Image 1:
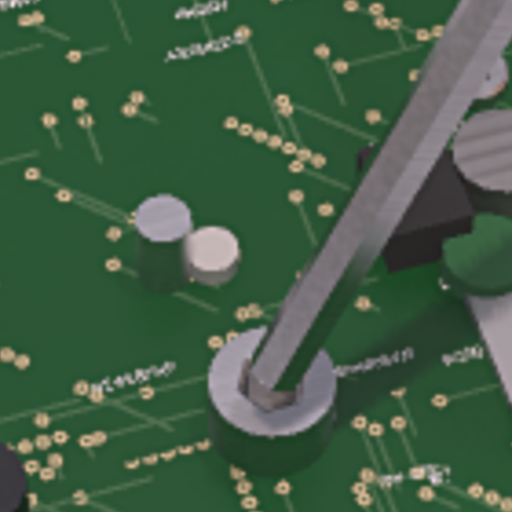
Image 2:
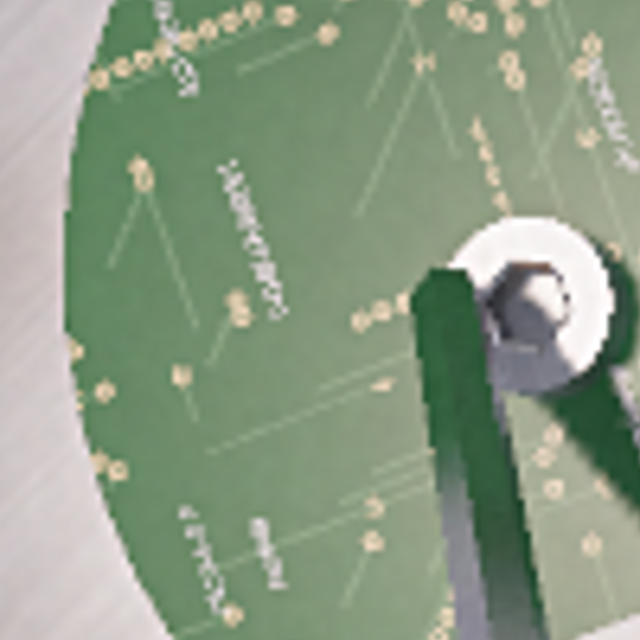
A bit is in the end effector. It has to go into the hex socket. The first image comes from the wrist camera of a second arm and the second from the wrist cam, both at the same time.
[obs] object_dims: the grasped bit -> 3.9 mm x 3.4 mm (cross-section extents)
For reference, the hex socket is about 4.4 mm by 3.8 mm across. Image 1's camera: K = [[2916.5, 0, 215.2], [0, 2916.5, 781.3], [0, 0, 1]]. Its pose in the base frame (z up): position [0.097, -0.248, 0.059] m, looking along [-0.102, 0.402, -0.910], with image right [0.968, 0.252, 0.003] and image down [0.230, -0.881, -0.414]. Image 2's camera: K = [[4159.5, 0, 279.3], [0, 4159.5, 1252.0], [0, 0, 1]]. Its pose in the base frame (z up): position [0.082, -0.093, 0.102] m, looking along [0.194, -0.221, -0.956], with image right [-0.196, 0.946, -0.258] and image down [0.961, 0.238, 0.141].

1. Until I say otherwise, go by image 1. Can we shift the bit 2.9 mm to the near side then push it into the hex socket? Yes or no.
No. That move goes the wrong way. Tilt the bit's tail end 22.5 degrees left and 15.9 degrees to the near side, pivoting on its leading end. Roll it 2.7 degrees clockwise, as seen from its tail end. Shift the bit 2.9 mm to the far side. Then push it straight in.
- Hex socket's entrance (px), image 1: (272, 381)
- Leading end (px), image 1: (272, 374)
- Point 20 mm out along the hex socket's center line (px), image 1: (278, 211)
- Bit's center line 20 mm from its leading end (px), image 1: (402, 157)
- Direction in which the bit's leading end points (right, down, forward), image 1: [-0.40, 0.58, 0.71]
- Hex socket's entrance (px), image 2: (525, 305)
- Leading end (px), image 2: (447, 299)
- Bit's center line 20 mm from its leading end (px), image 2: (469, 434)
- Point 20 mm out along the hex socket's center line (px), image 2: (439, 273)
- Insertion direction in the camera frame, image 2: [0.26, -0.14, 0.96]
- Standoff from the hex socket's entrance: 5.5 mm
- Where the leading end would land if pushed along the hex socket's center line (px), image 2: (470, 307)
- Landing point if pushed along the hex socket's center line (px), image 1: (271, 417)

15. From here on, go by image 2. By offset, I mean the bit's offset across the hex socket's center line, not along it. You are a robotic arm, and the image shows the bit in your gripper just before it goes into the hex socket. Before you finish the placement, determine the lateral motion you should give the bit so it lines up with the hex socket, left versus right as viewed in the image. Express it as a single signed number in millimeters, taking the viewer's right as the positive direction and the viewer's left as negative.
+2.9 mm

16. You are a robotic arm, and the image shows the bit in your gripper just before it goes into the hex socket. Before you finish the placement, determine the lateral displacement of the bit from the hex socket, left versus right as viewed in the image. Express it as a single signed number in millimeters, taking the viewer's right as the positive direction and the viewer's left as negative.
-2.9 mm

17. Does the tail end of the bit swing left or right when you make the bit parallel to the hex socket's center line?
Left
